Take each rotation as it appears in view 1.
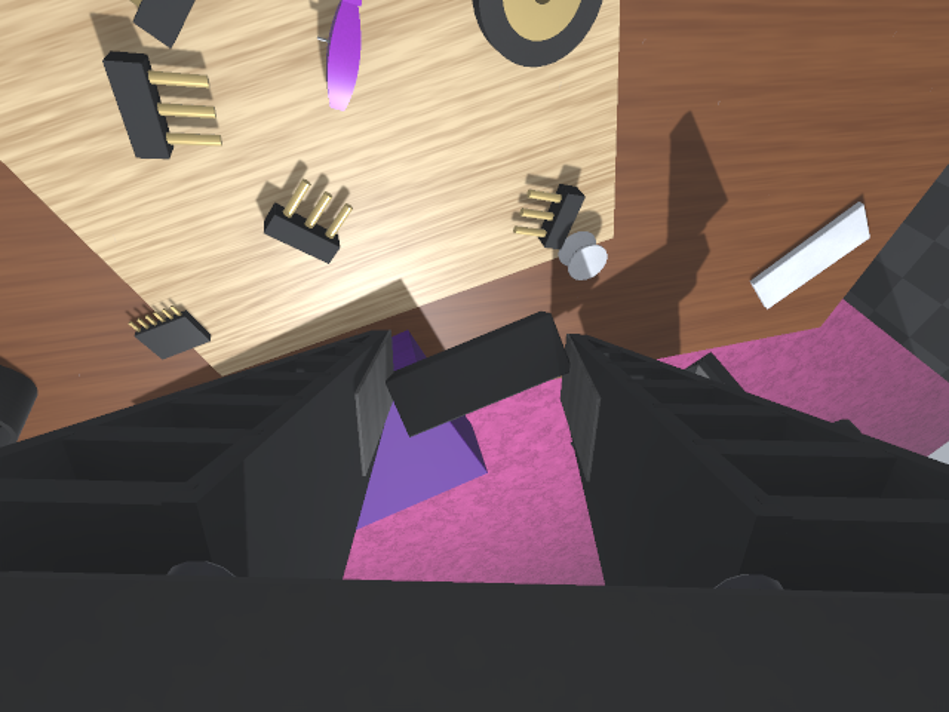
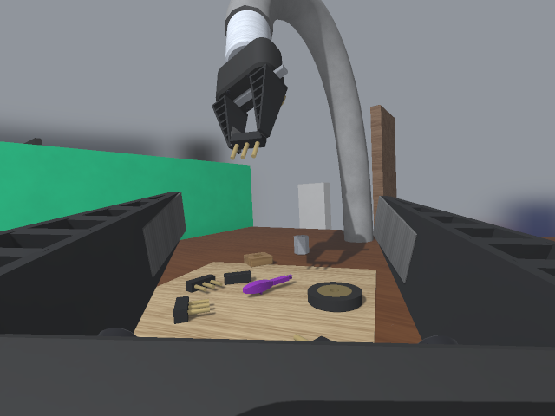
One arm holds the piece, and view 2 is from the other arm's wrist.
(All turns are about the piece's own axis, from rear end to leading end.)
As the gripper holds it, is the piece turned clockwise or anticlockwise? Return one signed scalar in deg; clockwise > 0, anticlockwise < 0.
-23
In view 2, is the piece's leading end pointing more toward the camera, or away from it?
toward
